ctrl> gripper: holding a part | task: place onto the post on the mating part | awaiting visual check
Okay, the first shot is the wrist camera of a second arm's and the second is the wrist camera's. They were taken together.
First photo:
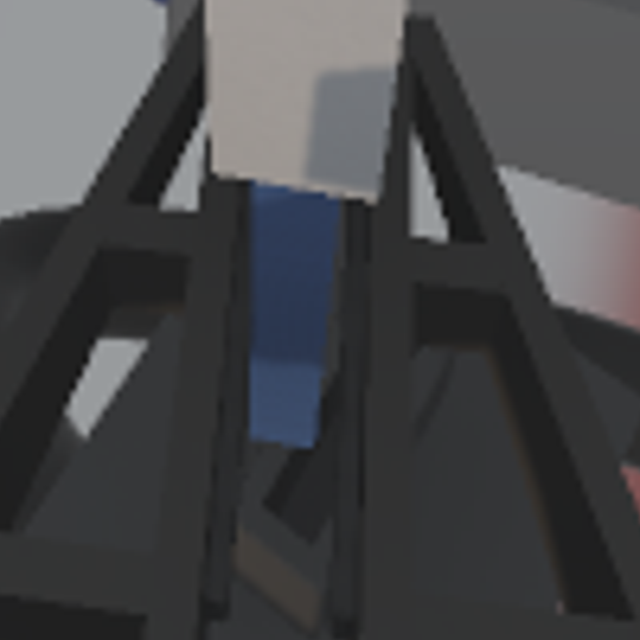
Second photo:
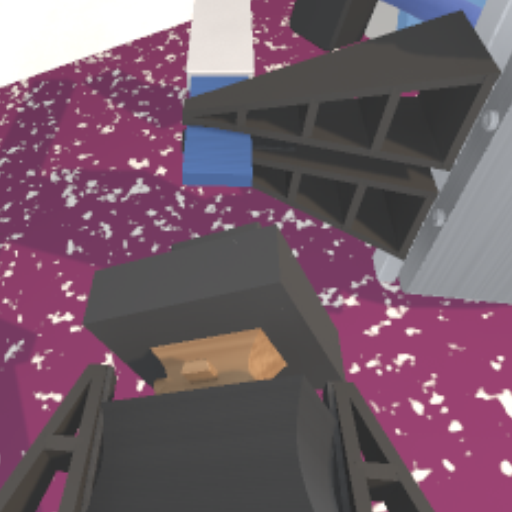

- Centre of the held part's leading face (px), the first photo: (349, 412)
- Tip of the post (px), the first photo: (298, 300)
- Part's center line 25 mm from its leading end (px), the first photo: (335, 501)
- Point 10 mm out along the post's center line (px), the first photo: (295, 350)
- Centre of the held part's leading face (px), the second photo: (221, 243)
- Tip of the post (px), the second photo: (216, 179)
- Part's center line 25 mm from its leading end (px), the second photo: (218, 341)
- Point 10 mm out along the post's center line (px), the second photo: (215, 209)
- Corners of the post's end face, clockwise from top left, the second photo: (181, 172), (252, 174), (251, 186), (182, 185)
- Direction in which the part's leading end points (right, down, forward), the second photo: [0.10, -0.67, 0.73]
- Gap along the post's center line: 16.7 mm
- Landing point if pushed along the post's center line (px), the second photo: (222, 192)
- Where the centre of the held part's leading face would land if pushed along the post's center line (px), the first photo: (361, 334)
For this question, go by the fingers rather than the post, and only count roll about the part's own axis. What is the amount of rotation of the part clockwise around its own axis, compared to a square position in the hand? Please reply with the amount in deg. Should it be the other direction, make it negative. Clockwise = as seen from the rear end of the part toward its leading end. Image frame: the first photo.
-25
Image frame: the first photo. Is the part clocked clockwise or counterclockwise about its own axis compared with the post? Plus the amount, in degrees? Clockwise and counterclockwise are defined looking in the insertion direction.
25° counterclockwise
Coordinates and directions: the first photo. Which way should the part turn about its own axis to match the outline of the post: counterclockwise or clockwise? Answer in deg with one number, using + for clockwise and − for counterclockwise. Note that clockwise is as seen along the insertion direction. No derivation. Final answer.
25
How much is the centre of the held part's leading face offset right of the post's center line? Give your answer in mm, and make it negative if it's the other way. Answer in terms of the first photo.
4.5
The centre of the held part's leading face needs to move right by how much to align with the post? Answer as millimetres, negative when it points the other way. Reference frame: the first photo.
-4.5
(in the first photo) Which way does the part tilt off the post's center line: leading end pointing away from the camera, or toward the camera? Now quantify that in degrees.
0°
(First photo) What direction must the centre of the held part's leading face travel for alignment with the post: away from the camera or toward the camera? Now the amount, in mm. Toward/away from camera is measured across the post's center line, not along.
1.4 mm away
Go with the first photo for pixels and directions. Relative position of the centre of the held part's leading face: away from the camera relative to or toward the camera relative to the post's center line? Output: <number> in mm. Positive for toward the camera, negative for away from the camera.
1.4
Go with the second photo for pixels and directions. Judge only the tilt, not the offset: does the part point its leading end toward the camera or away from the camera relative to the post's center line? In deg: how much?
0°
